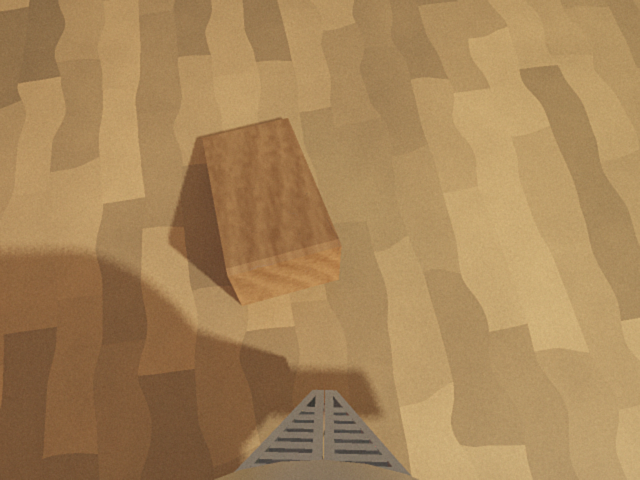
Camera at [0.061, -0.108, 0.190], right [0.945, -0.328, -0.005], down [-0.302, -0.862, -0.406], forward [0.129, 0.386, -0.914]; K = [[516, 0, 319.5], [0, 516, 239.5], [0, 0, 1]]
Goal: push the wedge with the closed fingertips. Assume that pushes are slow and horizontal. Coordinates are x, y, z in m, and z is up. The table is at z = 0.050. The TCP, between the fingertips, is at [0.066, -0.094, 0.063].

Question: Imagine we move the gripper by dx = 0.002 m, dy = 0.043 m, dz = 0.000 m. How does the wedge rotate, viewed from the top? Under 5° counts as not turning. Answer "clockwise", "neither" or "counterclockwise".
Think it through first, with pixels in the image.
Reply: The push goes from [324, 400] to [278, 241].
In the image, it goes mostly up.
The center of mass is at [270, 215]. Projected to the push's height, it's at [269, 207].
The push's line passes through the center of mass.
Pushing up, through the center of mass, slides it with almost no turn.
Answer: neither

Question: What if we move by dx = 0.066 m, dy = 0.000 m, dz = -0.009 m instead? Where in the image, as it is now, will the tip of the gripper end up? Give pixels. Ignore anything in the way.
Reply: [556, 320]
